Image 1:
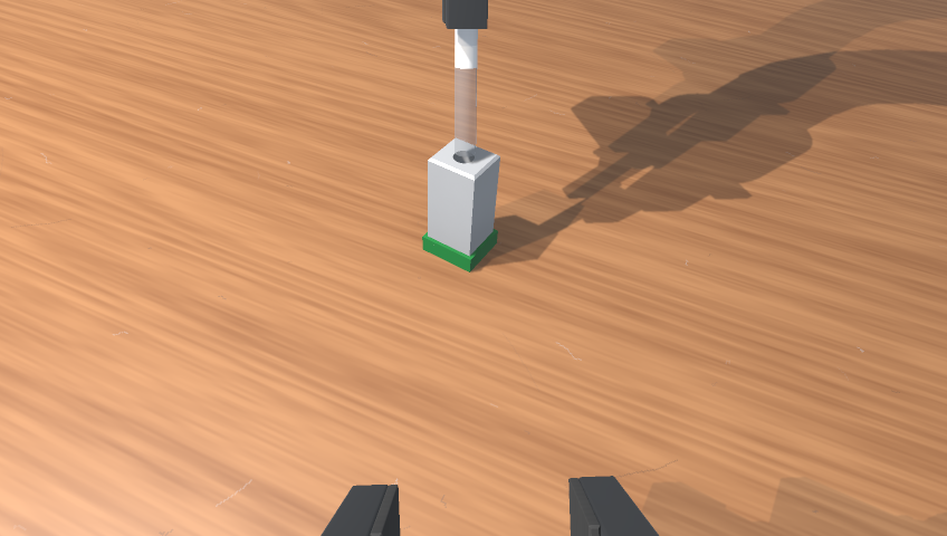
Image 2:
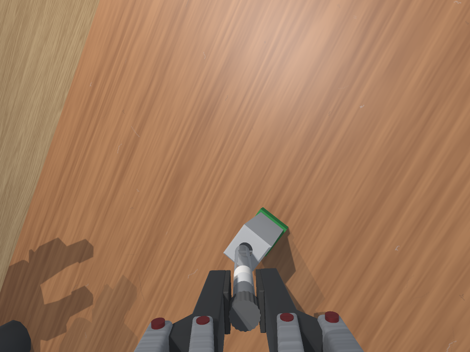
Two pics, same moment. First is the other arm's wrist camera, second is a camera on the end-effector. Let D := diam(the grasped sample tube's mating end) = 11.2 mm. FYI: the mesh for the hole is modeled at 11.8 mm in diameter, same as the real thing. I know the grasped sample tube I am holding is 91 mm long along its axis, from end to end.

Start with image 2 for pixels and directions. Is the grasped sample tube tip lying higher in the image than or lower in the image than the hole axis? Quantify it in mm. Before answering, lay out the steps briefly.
Tip at (242, 251), hole at (245, 249)
Gap along the axis ≈ 3.0 mm
Pushed straight in, it lands at (243, 250)
Its miss has a component of 0.9 px down in the image
Scale that way ≈ 1.28 px/mm
Offset = 0.9 / 1.28 = 0.7 mm
Answer: Lower, 0.7 mm
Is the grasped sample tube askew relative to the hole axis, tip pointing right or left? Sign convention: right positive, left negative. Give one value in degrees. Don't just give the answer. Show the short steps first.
Tip at (242, 251)
50 mm back along its center line: (243, 277)
If it were straight, that would be at (216, 277)
The difference has a component of 25.2 px right
At about 1.62 px/mm, that's 25.2 / 1.62 = 15.6 mm
Its tail end leans asin(15.6 / 50) = 18° that way, so its tip points left
Answer: -18
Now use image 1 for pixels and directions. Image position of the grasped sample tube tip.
(465, 154)
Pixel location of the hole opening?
(463, 157)
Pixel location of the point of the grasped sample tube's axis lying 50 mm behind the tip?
(466, 56)
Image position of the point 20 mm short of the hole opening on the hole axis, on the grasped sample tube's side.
(465, 125)
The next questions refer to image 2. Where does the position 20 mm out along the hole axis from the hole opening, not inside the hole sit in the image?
(237, 258)
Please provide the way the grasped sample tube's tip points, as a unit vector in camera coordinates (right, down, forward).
[0.00, -0.02, 1.00]
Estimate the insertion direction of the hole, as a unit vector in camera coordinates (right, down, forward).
[0.31, -0.04, 0.95]
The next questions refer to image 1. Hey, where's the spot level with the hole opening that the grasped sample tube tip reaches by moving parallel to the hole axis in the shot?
(465, 158)
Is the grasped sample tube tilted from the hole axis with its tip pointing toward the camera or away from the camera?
Toward
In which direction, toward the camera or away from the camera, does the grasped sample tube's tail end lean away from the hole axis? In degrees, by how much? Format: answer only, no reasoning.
Away, 18°
